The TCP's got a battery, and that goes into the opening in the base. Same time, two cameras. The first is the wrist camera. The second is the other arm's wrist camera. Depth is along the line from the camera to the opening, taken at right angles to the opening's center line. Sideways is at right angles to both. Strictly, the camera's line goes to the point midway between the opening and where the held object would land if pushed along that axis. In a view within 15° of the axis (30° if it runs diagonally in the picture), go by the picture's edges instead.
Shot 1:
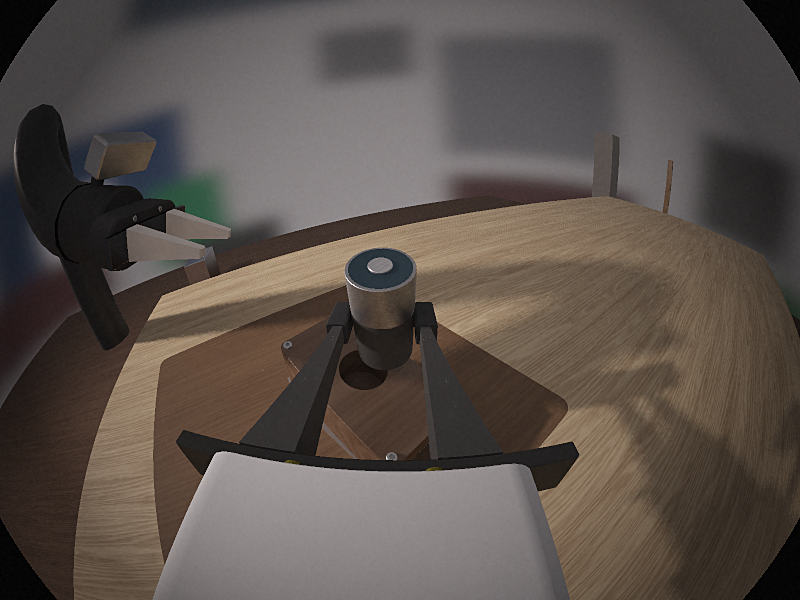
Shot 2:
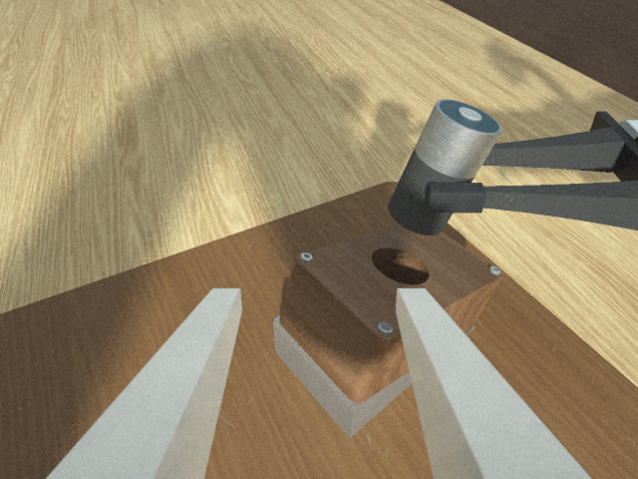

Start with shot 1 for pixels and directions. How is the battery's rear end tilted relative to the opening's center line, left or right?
left
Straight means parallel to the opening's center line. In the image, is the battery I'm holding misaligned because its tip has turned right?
Yes
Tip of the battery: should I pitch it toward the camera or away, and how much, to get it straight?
Toward, 2.8°
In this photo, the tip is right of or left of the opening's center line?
right
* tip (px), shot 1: [385, 347]
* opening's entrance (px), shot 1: [363, 368]
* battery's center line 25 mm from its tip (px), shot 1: [383, 320]
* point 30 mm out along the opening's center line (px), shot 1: [365, 340]
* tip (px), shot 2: [415, 215]
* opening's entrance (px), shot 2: [400, 265]
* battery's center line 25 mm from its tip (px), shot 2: [435, 178]
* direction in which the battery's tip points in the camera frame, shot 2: [-0.27, 0.73, 0.62]
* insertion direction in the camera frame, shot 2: [-0.24, 0.82, 0.52]
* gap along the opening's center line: 26.0 mm
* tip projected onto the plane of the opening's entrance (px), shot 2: [399, 253]
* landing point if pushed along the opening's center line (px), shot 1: [381, 371]
